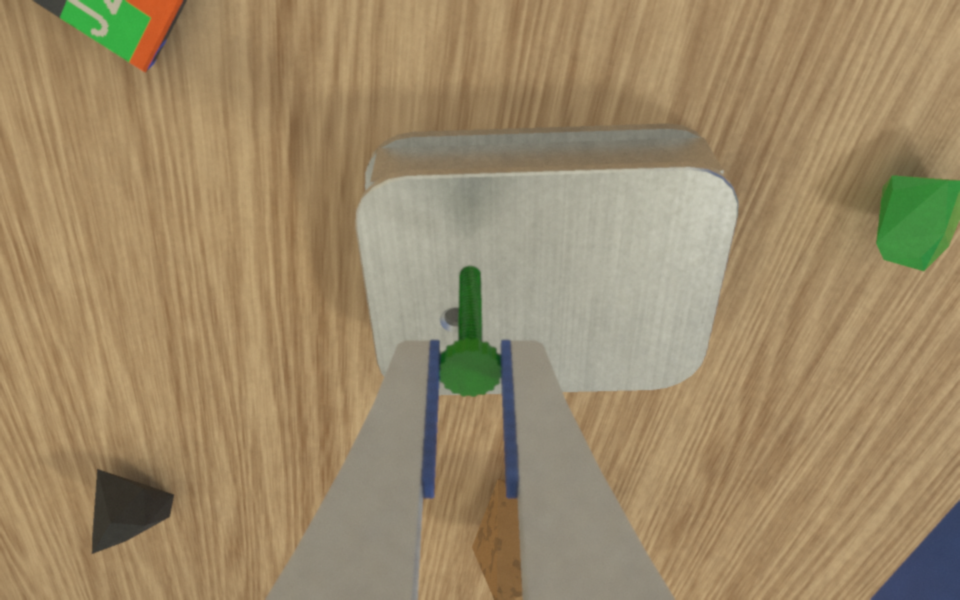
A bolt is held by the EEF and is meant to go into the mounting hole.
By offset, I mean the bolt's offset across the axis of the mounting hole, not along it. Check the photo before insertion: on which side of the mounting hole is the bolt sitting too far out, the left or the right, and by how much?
The right, 2.5 mm
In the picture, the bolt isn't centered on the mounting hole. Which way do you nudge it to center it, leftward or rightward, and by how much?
Leftward, 2.5 mm
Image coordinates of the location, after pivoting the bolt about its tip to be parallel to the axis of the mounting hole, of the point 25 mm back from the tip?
[470, 371]
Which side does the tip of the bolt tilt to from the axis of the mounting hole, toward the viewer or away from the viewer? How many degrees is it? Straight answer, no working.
0°
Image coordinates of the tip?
[470, 273]
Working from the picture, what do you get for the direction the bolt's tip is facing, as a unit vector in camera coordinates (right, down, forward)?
[0.00, -0.62, 0.78]
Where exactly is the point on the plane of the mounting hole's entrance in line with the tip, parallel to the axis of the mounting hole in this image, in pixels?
[470, 246]
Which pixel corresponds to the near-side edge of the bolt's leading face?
[470, 265]
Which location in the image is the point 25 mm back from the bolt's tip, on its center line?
[470, 371]
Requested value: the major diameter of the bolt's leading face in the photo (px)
22 px
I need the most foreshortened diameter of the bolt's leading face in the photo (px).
17 px
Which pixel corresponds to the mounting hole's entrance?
[456, 320]
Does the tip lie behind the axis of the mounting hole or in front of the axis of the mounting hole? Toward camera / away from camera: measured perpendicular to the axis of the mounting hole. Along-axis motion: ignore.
In front
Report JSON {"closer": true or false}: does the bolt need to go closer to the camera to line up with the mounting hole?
{"closer": false}
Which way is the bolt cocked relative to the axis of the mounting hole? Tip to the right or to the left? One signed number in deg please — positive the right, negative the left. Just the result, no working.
0
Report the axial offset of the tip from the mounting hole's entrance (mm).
8.9 mm
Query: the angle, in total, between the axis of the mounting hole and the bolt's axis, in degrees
0°
